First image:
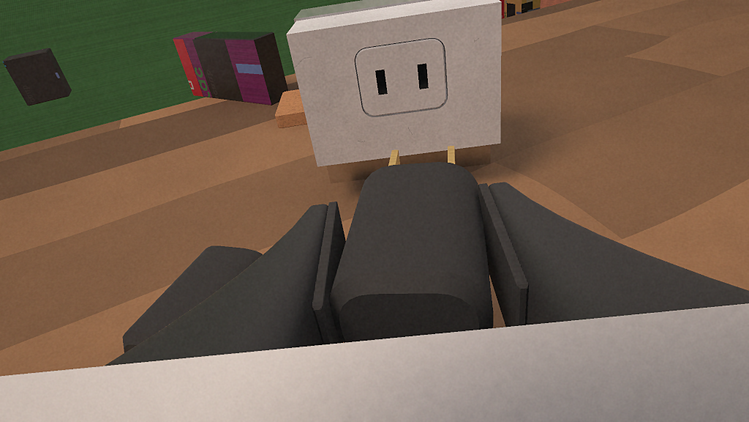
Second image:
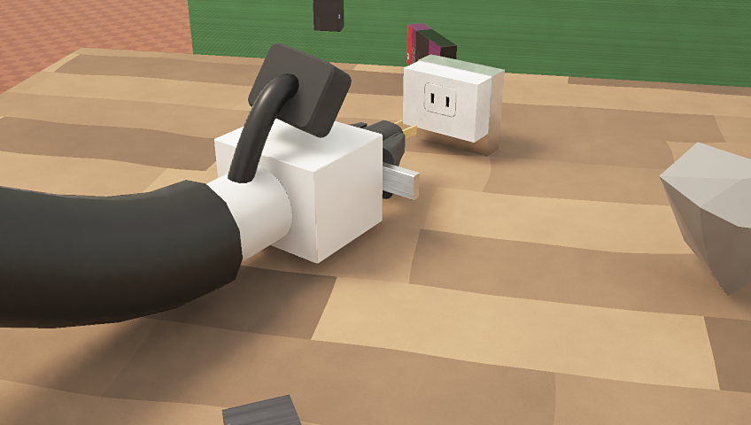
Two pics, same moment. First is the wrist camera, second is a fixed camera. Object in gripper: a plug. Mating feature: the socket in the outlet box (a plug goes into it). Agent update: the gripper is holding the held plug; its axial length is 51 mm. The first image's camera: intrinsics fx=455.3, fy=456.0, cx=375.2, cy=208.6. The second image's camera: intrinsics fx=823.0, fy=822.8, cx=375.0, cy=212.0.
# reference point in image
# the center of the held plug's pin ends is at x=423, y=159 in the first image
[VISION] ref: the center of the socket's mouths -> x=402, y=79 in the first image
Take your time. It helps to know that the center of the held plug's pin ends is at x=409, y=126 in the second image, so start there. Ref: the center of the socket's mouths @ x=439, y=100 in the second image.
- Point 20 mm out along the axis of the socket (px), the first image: x=405, y=102
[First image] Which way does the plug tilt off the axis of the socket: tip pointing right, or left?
Right
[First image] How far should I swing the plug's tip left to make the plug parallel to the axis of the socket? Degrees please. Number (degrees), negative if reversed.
7.5
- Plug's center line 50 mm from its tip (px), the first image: x=408, y=322
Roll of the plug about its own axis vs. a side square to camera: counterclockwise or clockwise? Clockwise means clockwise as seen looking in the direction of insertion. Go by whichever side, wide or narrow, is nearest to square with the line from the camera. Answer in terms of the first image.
Counterclockwise
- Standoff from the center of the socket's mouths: 42.8 mm
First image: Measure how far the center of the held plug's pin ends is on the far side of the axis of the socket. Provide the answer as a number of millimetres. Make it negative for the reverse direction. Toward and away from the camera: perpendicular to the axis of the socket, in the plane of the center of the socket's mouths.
6.2
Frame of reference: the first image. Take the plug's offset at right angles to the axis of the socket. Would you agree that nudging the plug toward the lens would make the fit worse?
No
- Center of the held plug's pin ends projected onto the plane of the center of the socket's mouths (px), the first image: x=411, y=97
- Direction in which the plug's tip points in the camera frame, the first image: [0.13, -0.55, 0.82]
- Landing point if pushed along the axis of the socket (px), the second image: x=442, y=108
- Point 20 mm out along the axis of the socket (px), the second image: x=424, y=108
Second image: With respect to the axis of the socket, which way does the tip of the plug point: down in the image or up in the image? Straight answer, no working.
Down
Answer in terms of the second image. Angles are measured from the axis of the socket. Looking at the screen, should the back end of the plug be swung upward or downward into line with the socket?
downward
